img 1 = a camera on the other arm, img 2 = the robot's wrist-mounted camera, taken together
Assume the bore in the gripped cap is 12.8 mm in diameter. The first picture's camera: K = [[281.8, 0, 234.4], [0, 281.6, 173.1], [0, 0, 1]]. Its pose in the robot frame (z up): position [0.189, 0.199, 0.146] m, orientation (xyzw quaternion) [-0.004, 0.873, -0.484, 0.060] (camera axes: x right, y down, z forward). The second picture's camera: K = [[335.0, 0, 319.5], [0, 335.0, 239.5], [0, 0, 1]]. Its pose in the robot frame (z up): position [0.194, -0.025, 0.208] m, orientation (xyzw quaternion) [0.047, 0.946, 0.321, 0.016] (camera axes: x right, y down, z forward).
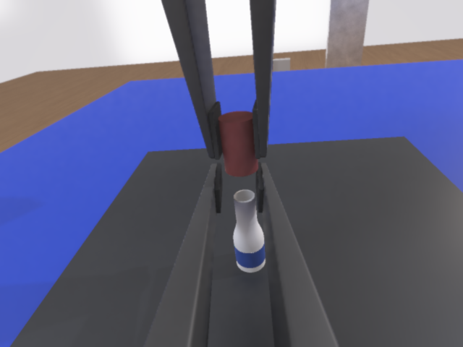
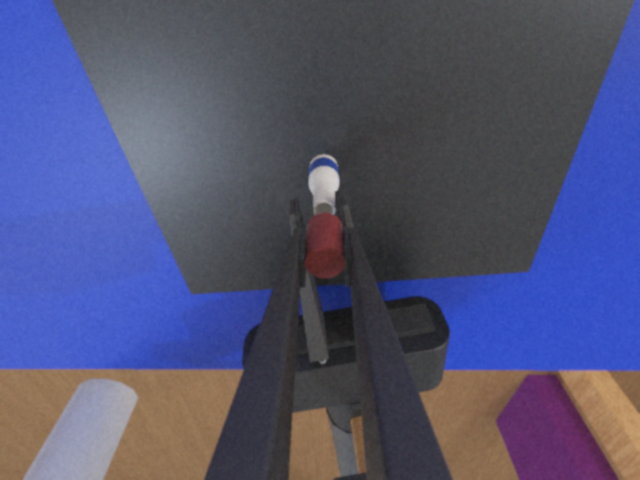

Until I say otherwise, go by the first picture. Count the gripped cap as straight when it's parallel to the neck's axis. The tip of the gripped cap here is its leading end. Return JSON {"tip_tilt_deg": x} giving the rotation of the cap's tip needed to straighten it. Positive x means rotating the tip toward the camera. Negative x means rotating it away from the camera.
{"tip_tilt_deg": -2}
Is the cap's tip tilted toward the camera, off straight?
Yes.
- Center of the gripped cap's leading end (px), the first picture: x=241, y=168
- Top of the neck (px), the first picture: x=244, y=195
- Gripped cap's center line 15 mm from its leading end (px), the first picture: x=239, y=142
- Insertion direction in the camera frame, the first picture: [0.10, 0.85, 0.52]
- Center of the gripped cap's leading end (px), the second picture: x=324, y=227
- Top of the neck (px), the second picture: x=324, y=210
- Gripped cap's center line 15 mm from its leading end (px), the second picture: x=324, y=244
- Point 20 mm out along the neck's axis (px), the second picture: x=324, y=232
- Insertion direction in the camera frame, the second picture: [0.00, -0.61, 0.79]
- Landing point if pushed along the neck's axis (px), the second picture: x=324, y=209
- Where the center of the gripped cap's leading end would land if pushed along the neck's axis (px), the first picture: x=244, y=194
